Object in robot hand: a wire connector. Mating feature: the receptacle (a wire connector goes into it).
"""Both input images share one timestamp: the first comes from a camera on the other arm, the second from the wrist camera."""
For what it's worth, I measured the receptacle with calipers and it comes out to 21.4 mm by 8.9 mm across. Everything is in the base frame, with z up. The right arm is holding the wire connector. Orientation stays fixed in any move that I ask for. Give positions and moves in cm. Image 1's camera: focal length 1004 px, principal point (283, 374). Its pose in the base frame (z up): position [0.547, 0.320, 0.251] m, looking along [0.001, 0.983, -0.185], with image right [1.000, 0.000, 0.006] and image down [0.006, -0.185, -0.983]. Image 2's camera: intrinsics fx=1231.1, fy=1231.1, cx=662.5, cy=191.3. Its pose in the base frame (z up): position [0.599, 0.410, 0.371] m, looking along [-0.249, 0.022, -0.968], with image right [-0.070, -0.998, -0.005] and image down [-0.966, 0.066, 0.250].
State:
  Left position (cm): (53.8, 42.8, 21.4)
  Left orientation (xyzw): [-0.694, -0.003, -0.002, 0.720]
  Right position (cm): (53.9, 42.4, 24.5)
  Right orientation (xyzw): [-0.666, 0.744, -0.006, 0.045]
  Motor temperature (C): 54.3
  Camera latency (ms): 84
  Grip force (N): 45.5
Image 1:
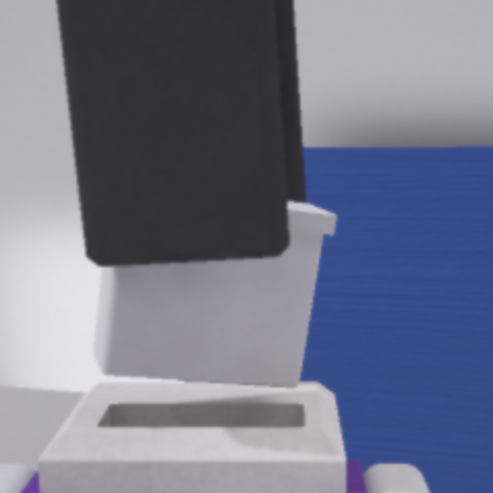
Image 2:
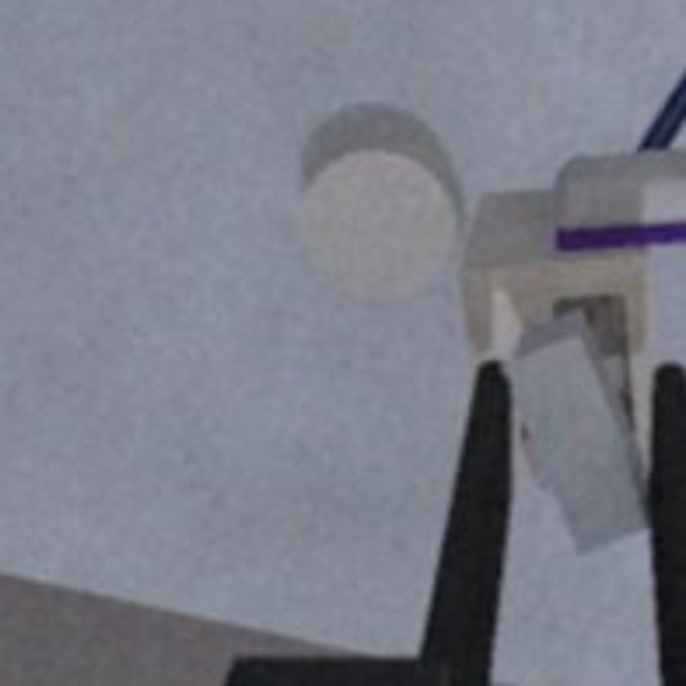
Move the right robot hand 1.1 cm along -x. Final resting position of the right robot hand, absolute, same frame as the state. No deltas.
(52.8, 42.4, 24.5)

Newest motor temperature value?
54.3 C

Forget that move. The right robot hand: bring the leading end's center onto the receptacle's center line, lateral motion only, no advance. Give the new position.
(54.0, 42.2, 24.5)
